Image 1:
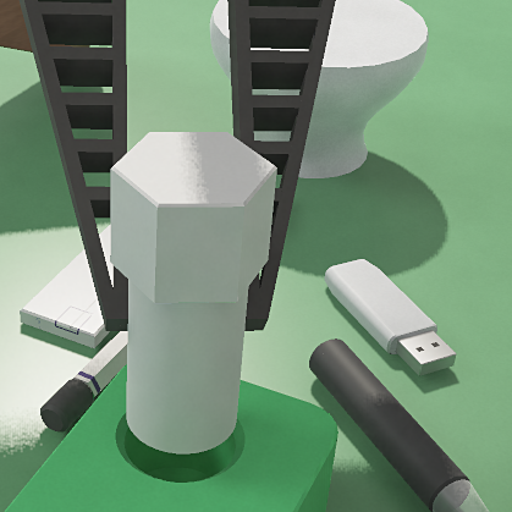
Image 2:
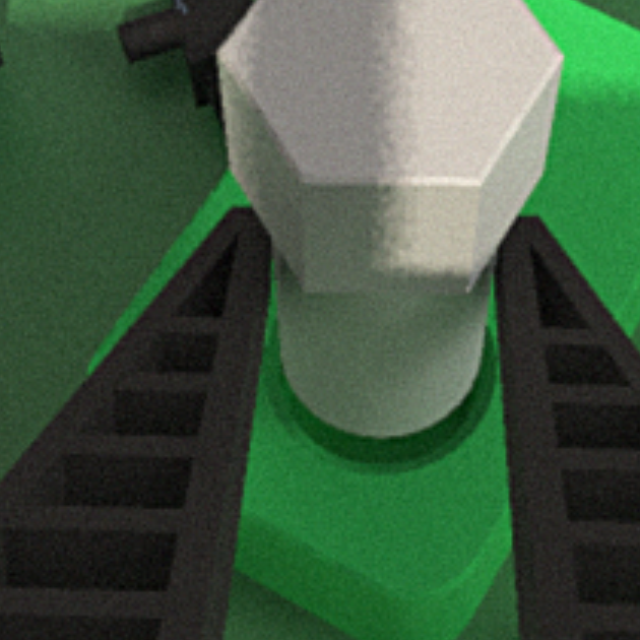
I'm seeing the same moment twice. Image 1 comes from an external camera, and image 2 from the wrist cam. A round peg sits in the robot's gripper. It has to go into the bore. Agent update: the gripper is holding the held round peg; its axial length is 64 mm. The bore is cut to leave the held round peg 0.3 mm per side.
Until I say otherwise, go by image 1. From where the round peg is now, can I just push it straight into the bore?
Yes. It's lined up and straight, so push it straight in.
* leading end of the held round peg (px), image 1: (181, 415)
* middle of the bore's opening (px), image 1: (180, 436)
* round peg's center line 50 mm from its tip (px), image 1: (191, 228)
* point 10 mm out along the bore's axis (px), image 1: (182, 403)
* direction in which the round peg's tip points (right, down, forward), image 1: [-0.05, 0.81, 0.59]
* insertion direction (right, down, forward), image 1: [-0.05, 0.81, 0.59]
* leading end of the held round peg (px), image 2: (380, 342)
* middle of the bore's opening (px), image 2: (380, 364)
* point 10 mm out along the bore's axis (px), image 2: (381, 330)
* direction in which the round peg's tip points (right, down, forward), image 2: [-0.03, 0.50, 0.87]
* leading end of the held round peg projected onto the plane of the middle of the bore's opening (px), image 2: (380, 363)
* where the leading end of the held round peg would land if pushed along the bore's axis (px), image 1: (180, 436)
